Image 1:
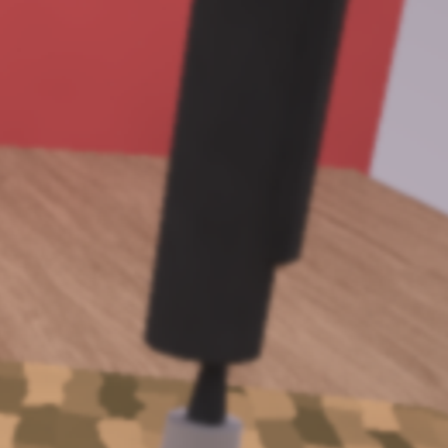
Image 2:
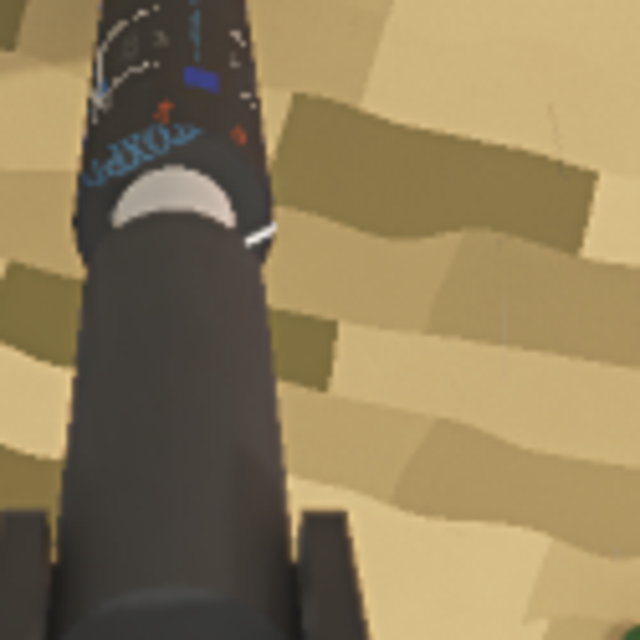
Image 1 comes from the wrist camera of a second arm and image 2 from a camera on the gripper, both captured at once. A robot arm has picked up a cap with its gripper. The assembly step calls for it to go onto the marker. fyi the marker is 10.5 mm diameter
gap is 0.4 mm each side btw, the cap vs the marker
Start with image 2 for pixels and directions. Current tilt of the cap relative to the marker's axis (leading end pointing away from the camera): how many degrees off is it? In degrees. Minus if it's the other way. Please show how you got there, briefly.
If it were straight, the cap would be seen about 22° from end-on
It's seen about 22° from end-on
Its back end leans 22 - 22 = 0°
=> 0
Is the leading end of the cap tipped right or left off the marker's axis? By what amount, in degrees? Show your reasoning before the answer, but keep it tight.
Leading end at (174, 294)
50 mm back along its center line: (174, 633)
If it were straight, that would be at (174, 633)
The difference has a component of 0.0 px left
At about 17.93 px/mm, that's 0.0 / 17.93 = 0.0 mm
Its back end leans asin(0.0 / 50) = 0° that way
=> 0°
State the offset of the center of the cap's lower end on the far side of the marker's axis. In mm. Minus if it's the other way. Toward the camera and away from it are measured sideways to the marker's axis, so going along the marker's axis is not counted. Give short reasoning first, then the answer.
Image 2: leading end at (174, 294), marker at (173, 314)
Image 1: leading end at (201, 348), marker at (216, 354)
Let g be the gap along the axis, d the offset away from image 2's camera, and s the offset to the right in image 2
s ≈ 0.0 mm
In image 2 it looks -1.5 mm out along the axis: 0.38 g + 0.92 d = -1.5
In image 1 it looks 0.4 mm out along the axis: 0.97 g + 0.07 d + 0.24 s = 0.4
Solving: g = 0.5 mm, d = -1.9 mm
=> -1.9
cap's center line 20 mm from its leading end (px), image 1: (230, 173)
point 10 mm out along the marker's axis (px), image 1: (230, 269)
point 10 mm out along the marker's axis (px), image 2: (173, 366)
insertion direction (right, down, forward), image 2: [0.00, -0.28, 0.96]
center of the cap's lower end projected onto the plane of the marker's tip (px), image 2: (174, 291)
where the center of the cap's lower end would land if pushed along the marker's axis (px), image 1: (200, 353)
